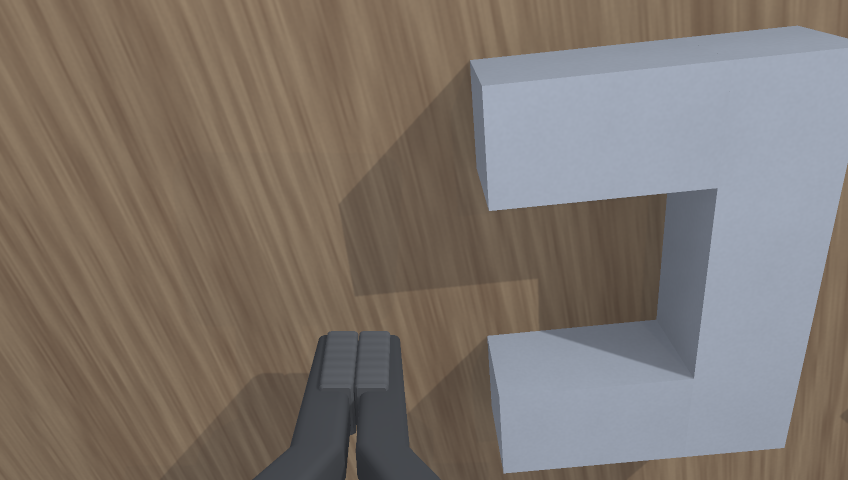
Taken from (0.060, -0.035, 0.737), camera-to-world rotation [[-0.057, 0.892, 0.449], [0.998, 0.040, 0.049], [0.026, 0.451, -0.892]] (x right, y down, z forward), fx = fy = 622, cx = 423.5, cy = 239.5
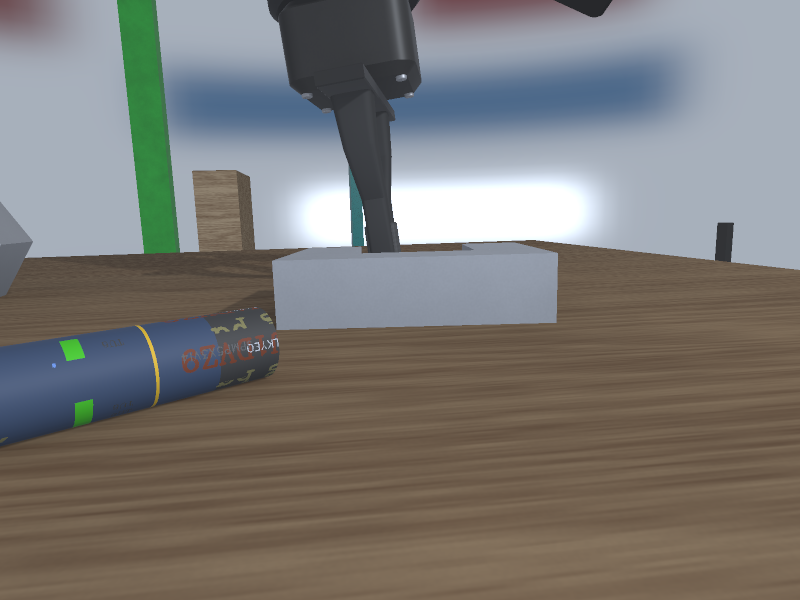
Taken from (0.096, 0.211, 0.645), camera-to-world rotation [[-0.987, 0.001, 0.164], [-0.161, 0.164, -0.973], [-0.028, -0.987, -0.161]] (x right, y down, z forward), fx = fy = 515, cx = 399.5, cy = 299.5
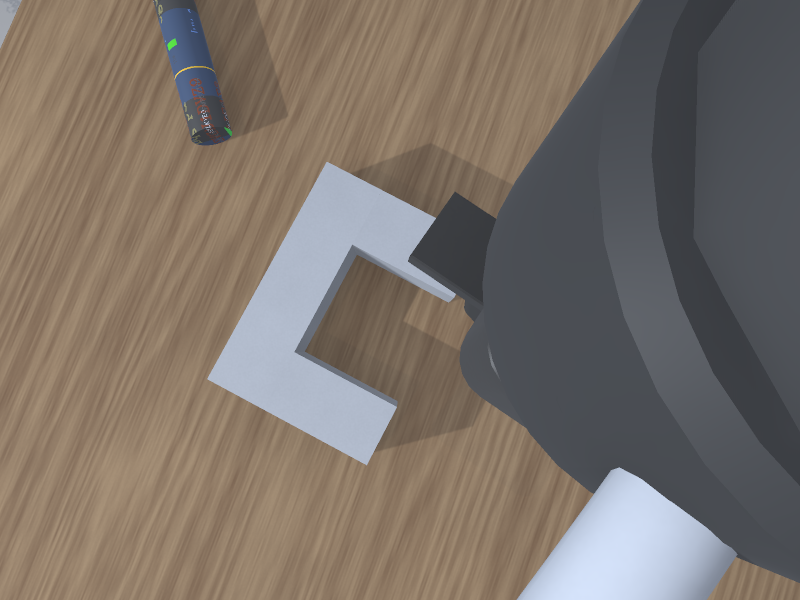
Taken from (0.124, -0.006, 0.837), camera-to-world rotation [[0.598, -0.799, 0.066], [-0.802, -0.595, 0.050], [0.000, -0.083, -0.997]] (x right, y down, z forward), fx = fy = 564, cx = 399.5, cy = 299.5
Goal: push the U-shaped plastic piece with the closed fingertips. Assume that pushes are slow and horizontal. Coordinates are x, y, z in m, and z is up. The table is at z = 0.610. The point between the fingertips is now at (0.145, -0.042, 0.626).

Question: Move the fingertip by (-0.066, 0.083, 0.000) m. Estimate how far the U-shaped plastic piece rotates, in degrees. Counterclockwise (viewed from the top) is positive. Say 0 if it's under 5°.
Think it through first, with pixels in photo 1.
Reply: The push goes from (360, 354) to (826, 69).
In photo 1, it goes mostly right.
The center of mass is at (663, 265). Projected to the push's height, it's at (670, 275).
The push's line passes above the center of mass.
Pushing right, above the center of mass, turns it clockwise.
Answer: -38

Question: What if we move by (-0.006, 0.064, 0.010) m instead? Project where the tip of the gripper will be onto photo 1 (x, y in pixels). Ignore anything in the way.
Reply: (665, 370)
